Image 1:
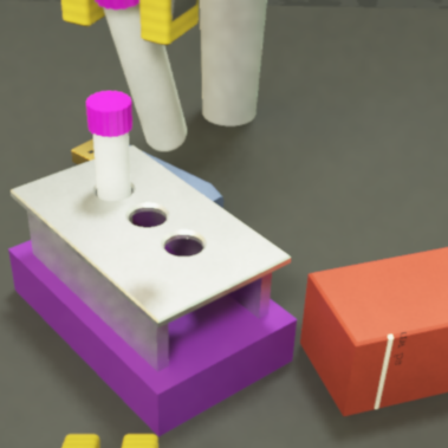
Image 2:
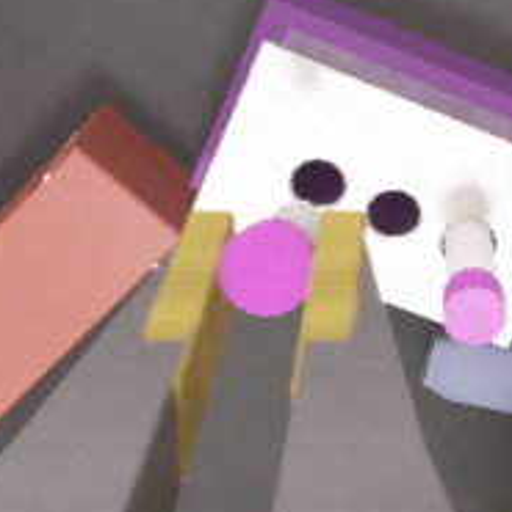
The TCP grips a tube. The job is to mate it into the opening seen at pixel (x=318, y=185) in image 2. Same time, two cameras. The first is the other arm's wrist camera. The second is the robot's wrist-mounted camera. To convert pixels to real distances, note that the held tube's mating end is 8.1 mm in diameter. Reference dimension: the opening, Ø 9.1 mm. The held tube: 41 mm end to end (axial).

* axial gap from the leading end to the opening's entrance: 30.3 mm
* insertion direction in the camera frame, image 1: [-0.02, 0.76, 0.65]
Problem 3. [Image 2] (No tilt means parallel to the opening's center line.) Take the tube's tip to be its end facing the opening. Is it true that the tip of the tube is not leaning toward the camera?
Yes
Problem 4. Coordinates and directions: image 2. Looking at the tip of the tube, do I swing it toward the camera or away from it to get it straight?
Toward
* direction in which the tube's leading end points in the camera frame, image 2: [-0.01, 0.05, 1.00]
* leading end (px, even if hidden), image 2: [297, 227]
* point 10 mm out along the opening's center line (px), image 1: [183, 205]
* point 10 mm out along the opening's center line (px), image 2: [313, 211]
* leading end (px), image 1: [167, 137]
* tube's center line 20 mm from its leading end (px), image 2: [284, 244]
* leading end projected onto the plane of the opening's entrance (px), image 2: [314, 145]
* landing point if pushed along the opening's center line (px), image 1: [169, 261]
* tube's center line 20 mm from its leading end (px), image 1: [144, 59]
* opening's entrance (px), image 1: [183, 243]
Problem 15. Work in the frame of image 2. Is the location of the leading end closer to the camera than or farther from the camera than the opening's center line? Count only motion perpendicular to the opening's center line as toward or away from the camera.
closer
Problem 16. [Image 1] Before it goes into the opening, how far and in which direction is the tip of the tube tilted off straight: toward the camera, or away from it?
18° away from the camera
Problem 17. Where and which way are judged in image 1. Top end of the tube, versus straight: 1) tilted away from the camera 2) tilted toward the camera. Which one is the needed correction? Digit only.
1
